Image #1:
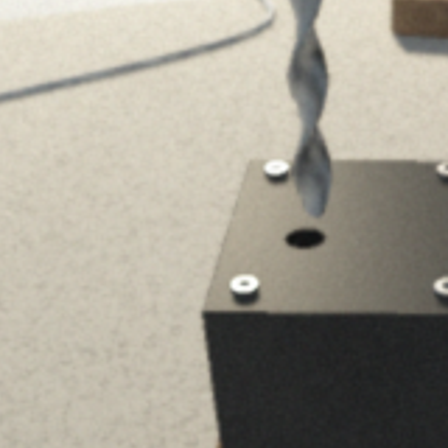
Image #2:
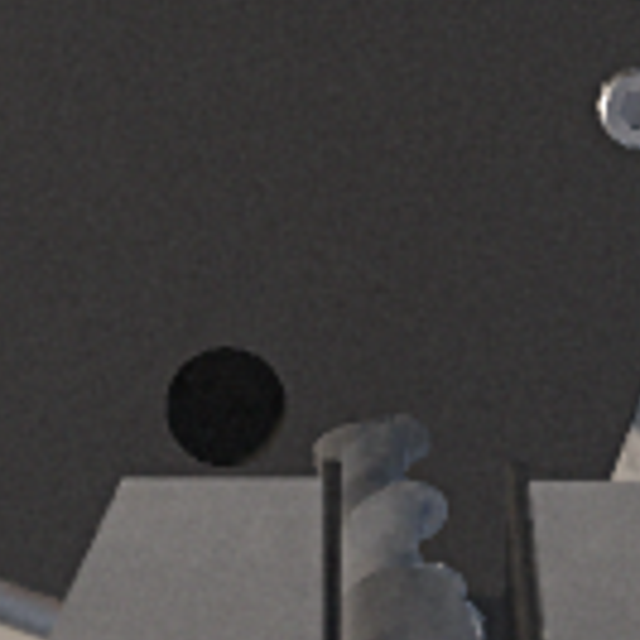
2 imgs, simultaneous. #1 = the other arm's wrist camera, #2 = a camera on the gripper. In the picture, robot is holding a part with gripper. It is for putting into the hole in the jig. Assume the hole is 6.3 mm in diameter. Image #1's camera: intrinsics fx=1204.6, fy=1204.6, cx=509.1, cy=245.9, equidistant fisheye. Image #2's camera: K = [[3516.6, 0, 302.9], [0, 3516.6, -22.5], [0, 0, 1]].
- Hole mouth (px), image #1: [305, 238]
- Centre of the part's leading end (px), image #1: [313, 208]
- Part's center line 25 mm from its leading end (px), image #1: [306, 47]
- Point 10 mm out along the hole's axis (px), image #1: [301, 180]
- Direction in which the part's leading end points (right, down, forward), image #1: [-0.04, 0.85, 0.53]
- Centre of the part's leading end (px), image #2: [372, 446]
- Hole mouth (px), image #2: [226, 407]
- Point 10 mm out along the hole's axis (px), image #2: [221, 448]
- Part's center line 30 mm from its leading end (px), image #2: [396, 602]
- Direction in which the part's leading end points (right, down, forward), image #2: [-0.01, -0.08, 1.00]
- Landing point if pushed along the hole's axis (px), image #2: [369, 408]
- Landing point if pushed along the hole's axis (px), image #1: [316, 262]
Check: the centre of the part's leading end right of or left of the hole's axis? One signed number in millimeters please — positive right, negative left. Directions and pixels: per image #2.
7
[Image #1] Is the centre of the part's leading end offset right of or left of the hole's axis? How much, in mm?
Right, 1 mm
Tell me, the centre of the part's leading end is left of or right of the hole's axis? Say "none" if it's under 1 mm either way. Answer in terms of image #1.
Right
